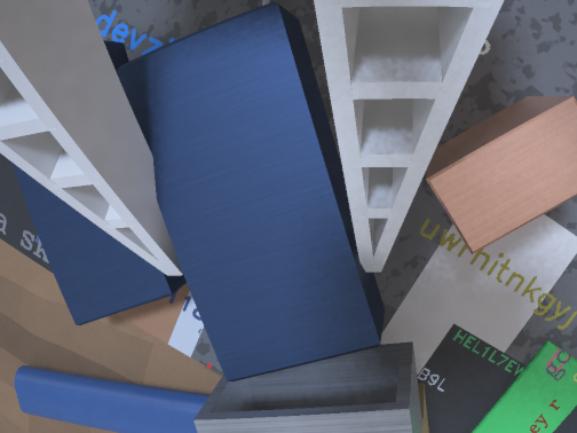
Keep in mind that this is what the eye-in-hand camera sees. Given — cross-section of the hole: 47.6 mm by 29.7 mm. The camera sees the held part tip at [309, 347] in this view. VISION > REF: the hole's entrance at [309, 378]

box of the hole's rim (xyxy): [209, 347, 401, 412]
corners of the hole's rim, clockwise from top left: [242, 359], [401, 347], [395, 402], [209, 412]
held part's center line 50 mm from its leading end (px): [247, 166]
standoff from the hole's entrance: 7 mm
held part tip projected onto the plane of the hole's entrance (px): [314, 370]
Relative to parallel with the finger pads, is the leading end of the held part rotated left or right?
right
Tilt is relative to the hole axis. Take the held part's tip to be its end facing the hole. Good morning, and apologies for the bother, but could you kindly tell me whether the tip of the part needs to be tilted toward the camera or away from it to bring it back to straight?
Away
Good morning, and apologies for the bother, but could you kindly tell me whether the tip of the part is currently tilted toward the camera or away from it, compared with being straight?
Toward
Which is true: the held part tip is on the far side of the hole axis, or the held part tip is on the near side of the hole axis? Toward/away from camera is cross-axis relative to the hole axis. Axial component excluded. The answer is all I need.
far side
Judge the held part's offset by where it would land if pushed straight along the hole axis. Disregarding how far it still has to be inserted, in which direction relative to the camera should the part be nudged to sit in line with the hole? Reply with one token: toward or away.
toward
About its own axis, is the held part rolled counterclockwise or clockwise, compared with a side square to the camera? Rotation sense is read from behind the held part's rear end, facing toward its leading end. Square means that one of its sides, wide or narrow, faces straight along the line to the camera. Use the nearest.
clockwise
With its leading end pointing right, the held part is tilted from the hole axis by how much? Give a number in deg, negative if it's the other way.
8
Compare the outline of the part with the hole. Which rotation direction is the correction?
Clockwise
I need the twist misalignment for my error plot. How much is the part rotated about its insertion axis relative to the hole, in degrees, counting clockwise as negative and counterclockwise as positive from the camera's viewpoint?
2°
